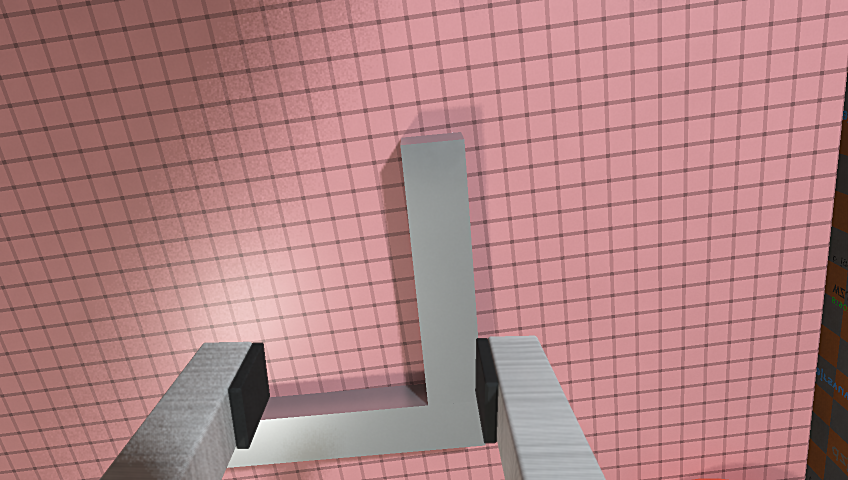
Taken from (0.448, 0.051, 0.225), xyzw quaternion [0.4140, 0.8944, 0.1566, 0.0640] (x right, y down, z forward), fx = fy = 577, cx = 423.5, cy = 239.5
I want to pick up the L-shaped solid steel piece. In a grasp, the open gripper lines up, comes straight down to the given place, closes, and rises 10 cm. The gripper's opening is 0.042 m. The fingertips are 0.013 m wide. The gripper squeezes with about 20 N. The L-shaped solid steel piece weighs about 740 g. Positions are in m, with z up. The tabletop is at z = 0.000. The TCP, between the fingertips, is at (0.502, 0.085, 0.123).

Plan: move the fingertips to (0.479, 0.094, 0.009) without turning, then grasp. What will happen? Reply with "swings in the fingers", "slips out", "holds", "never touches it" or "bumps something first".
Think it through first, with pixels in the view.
Open fingertips: (395, 179) and (505, 177)
Their height above the table: 0.009 m
Way in: clear.
The fingers overlap it by 0.007 m from their tips.
Width at the pads: 0.023 m
Once gripped, the pads press on it head-on.
Weight: about 740 g
Center of mass: (379, 360), 0.083 m horizontally from the middle of where it's gripped
That's more twist than the pads can resist.
Answer: swings in the fingers

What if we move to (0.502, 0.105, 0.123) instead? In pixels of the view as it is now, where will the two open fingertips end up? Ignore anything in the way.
(347, 423) and (547, 418)

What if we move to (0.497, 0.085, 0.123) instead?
(281, 352) and (491, 348)

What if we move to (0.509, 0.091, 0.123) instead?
(273, 407) and (475, 403)
